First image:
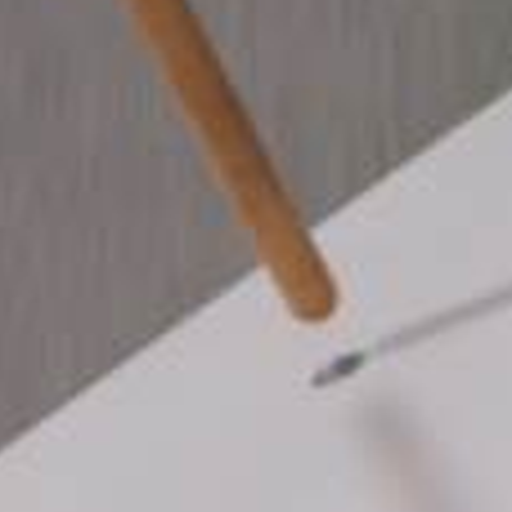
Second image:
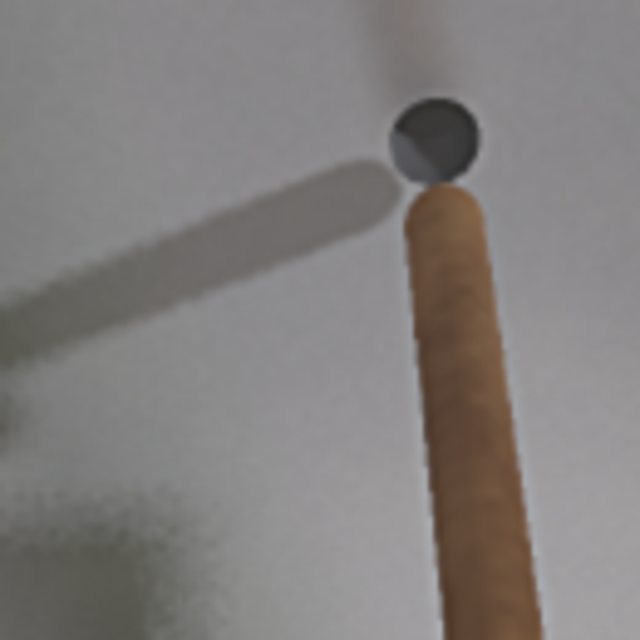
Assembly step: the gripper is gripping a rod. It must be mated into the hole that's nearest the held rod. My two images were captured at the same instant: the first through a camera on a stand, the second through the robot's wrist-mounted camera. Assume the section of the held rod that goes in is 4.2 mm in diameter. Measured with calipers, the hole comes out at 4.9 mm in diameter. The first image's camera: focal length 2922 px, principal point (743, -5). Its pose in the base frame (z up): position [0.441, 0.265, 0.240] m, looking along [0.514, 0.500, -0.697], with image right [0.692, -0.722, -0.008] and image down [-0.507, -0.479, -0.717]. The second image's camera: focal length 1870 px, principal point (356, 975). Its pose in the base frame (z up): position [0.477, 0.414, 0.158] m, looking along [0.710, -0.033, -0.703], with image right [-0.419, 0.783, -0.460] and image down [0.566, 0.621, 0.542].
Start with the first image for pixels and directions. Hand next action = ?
Move the rod 0.8 mm left and 0.9 mm toward the camera. Then guide it straight in.
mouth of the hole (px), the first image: (339, 368)
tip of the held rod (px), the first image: (323, 319)
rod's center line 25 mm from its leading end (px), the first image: (179, 42)
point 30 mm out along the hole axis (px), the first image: (154, 40)
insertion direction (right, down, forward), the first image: [0.42, 0.86, 0.28]
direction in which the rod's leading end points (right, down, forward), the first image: [0.39, 0.87, 0.30]
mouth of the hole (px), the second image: (434, 143)
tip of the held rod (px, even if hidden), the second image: (441, 204)
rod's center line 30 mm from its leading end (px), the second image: (488, 594)
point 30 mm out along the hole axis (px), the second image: (502, 509)
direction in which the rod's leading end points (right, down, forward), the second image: [-0.04, -0.81, 0.59]
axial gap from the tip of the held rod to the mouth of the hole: 3.9 mm
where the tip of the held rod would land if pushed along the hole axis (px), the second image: (434, 164)
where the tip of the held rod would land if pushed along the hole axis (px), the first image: (346, 360)
